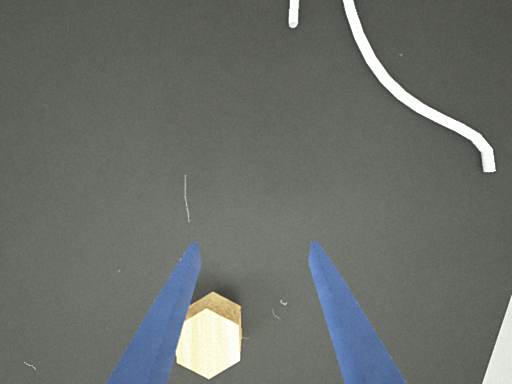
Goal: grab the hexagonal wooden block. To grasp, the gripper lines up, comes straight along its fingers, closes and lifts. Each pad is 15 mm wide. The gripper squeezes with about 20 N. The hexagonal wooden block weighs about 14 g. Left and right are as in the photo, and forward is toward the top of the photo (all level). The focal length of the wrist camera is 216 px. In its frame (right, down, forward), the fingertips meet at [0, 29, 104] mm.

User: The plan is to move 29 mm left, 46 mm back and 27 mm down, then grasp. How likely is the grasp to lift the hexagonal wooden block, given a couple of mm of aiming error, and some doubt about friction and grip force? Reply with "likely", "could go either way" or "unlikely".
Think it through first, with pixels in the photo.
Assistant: Open fingertips: [164, 311] and [251, 310]
Their height above the table: 12 mm
Way in: clear.
The fingers overlap it by 11 mm from their tips.
Width at the pads: 35 mm
Once gripped, the pads press on it head-on.
Weight: about 14 g
Center of mass: [211, 332]
The pads can hold that.
Answer: likely

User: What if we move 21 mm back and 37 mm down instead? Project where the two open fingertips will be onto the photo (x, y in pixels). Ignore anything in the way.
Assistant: [214, 266] and [295, 265]
